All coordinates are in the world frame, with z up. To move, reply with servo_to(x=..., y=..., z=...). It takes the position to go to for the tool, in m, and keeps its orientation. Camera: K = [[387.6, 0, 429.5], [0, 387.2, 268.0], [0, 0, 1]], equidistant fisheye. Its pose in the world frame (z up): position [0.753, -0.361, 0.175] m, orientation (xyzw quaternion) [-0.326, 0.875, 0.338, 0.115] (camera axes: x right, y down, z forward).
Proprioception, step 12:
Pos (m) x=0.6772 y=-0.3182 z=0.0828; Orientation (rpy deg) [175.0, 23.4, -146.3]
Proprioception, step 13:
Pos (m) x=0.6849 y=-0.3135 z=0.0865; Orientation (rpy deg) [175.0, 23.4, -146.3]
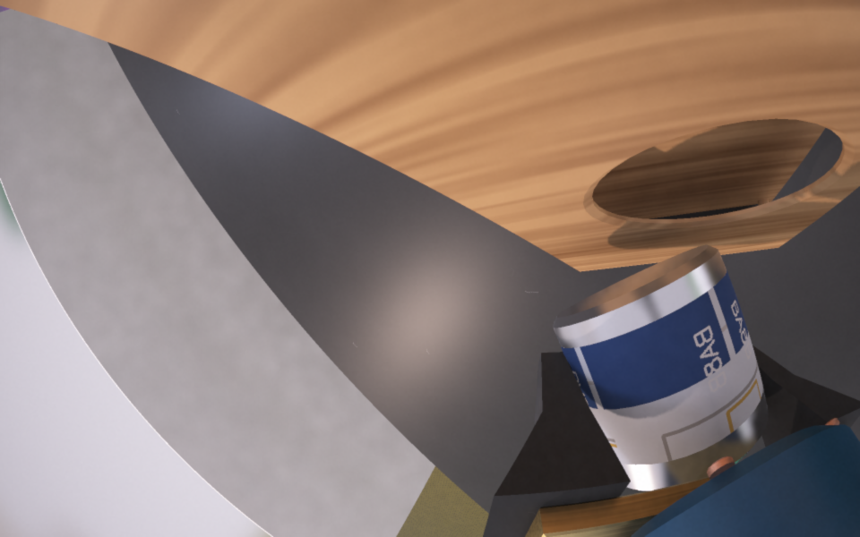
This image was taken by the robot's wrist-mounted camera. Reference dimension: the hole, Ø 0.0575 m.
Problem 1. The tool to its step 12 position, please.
servo_to(x=0.6772, y=-0.3182, z=0.0828)

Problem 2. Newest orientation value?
[175.0, 23.4, -146.3]
